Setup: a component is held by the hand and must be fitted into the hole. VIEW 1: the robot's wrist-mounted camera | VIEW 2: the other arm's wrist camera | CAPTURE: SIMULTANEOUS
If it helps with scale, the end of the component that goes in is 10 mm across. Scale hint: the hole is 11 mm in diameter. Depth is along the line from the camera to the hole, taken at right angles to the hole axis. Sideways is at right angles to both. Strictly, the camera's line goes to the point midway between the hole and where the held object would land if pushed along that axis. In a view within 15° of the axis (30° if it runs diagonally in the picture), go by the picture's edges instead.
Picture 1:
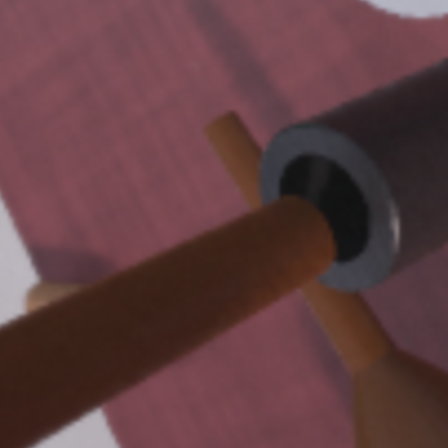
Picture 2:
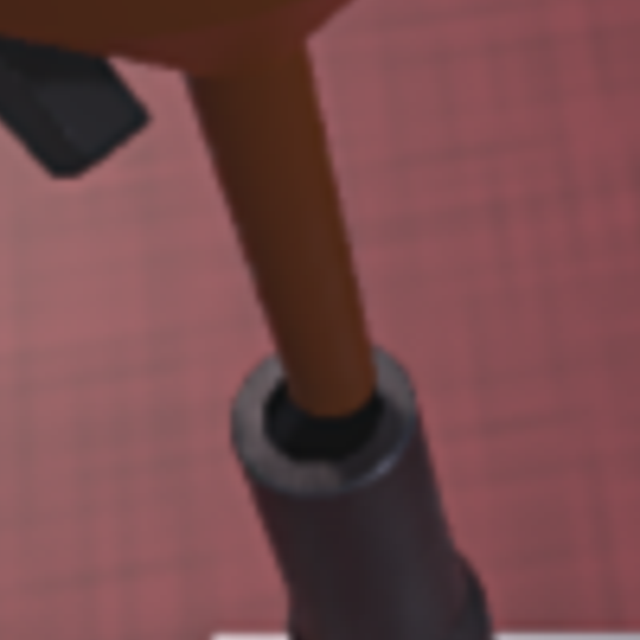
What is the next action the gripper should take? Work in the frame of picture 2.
Shift the component 1.8 mm to the left and 1.0 mm nearer to the camera. Then guide it straight in.
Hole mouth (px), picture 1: (323, 207)
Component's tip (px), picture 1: (300, 235)
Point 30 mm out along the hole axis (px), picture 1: (120, 309)
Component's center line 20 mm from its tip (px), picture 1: (166, 305)
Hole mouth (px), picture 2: (322, 412)
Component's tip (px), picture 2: (332, 378)
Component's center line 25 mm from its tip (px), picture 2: (288, 218)
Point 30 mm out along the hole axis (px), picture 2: (263, 224)
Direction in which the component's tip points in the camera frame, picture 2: [0.00, 0.58, 0.81]
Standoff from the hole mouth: 3.3 mm
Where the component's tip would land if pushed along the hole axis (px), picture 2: (338, 397)
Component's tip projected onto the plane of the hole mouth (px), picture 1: (320, 225)
